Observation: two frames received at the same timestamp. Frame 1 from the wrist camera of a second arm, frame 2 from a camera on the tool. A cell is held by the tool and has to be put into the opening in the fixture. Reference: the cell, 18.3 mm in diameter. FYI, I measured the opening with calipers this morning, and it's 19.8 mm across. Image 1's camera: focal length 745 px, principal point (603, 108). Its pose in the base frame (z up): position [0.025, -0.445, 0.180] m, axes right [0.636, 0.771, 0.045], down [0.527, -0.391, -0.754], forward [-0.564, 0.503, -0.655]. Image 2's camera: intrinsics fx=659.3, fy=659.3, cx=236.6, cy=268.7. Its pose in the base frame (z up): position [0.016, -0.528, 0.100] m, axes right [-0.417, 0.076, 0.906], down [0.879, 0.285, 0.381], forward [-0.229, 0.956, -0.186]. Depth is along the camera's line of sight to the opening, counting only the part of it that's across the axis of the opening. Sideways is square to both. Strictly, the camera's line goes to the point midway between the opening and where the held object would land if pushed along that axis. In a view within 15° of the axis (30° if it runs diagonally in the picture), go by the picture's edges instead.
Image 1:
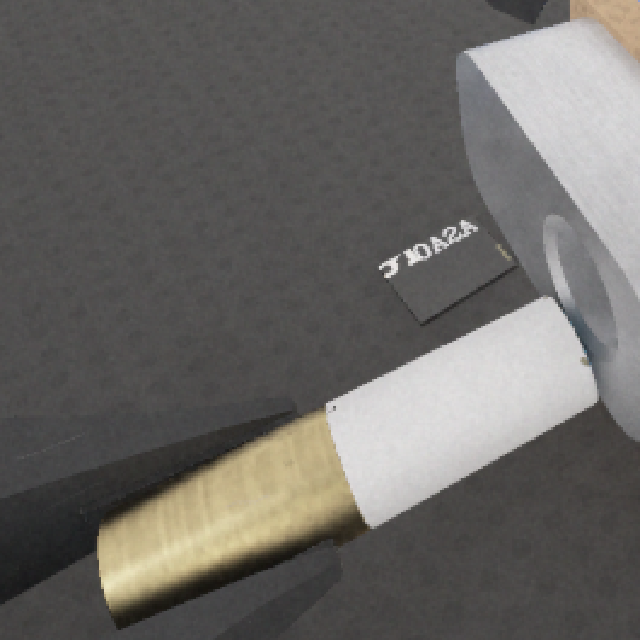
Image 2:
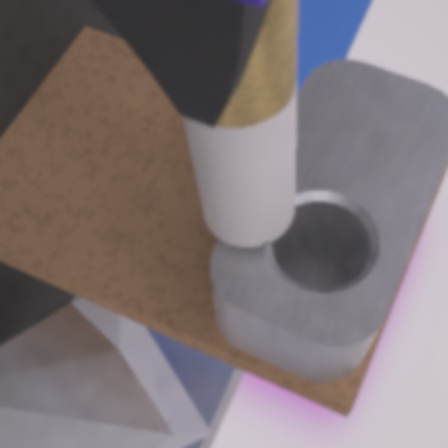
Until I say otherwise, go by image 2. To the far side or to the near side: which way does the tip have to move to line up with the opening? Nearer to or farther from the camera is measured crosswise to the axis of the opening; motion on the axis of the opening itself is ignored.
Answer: near side
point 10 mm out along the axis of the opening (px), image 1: (515, 315)
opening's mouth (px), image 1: (577, 287)

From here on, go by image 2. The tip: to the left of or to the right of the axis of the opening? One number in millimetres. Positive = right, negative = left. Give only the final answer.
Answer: -15.1

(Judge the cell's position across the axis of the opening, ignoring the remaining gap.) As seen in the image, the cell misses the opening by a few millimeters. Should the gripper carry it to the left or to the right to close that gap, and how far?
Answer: To the right, 15.1 mm

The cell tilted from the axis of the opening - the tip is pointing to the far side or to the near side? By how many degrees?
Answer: 1 deg to the near side
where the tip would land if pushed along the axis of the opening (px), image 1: (575, 346)
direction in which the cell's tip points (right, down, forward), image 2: [0.07, 0.45, 0.89]
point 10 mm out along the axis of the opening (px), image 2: (327, 214)
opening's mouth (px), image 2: (321, 239)
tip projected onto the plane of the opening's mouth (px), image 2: (249, 210)
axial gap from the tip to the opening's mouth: 0.7 mm
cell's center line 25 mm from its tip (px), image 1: (422, 425)
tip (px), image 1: (571, 347)

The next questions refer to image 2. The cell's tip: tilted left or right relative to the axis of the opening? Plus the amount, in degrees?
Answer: 4 deg right

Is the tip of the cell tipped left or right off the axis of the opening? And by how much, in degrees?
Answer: 4 deg right
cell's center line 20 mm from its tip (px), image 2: (243, 146)
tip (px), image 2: (249, 208)

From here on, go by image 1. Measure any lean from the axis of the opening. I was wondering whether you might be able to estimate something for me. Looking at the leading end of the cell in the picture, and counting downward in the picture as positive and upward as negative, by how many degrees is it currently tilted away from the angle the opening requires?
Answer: -2°

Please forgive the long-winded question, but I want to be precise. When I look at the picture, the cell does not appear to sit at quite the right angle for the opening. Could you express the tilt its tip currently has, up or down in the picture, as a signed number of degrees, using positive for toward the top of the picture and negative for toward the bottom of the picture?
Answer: +2°
